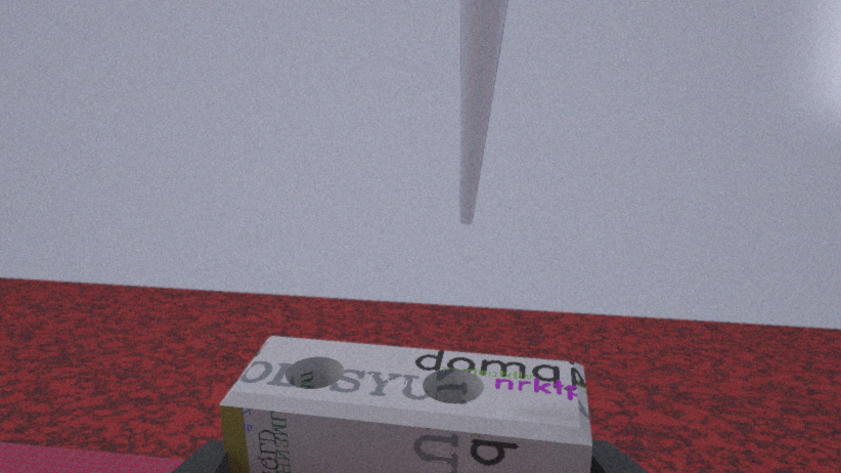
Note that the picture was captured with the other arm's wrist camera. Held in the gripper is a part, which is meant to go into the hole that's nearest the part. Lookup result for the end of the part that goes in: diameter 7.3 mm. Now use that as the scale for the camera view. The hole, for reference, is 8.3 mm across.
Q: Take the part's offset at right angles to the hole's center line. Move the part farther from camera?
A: Yes
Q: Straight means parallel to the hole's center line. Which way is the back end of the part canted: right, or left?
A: It's canted right.
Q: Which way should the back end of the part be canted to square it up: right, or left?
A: It should be canted left.
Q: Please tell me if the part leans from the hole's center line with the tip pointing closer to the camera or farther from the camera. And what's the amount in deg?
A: 1.4° farther
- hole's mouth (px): (453, 385)
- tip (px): (466, 222)
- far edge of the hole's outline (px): (453, 369)
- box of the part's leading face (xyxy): [459, 219, 472, 224]
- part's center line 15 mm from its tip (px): (476, 93)
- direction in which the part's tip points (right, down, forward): [-0.04, 0.93, 0.35]
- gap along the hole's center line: 25 mm
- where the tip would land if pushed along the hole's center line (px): (463, 407)
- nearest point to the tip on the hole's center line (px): (454, 208)
